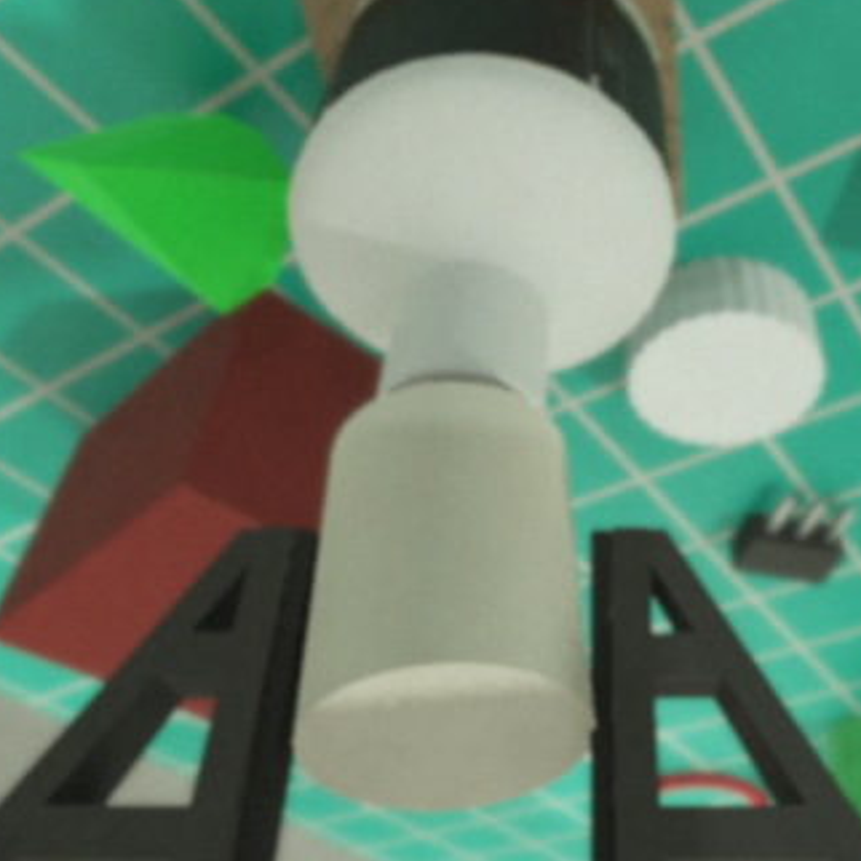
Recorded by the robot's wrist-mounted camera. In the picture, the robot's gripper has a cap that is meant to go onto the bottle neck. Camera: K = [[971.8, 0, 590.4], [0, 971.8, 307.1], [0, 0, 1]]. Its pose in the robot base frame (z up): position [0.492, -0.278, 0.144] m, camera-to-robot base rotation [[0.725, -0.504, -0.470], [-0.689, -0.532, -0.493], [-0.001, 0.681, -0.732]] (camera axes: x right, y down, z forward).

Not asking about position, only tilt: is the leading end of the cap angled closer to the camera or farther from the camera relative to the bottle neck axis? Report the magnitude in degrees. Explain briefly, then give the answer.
If it were straight, the cap would be seen about 52° from end-on
It's seen about 48° from end-on
Its tail end leans 52 - 48 = 4° closer to the camera, so its leading end points farther from the camera
Final answer: Farther, 4°

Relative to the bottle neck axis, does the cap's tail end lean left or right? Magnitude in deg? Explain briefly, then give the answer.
Leading end at (450, 462)
20 mm back along its center line: (448, 653)
If it were straight, that would be at (423, 661)
The difference has a component of 23.0 px right
At about 12.66 px/mm, that's 23.0 / 12.66 = 1.8 mm
Its tail end leans asin(1.8 / 20) = 5° that way, so its leading end points left
Final answer: Right, 5°

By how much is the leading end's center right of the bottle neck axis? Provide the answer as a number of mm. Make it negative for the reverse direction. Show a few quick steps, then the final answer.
Leading end at (450, 462), bottle neck at (459, 426)
Gap along the axis ≈ 5.7 mm
Pushed straight on, it lands at (456, 416)
Its miss has a component of 3.9 px left
Scale that way ≈ 10.1 px/mm
Offset = 3.9 / 10.1 = 0.4 mm
Final answer: -0.4

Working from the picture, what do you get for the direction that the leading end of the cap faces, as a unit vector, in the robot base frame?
[-0.11, 0.03, -0.99]

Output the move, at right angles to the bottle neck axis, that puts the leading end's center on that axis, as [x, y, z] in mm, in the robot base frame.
[-0.9, -1.1, 0.0]

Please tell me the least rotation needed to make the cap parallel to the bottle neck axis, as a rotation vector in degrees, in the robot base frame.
[-2, -6, 0]
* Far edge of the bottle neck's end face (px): (452, 477)
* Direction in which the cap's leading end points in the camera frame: [-0.10, -0.64, 0.77]
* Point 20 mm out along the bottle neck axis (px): (435, 606)
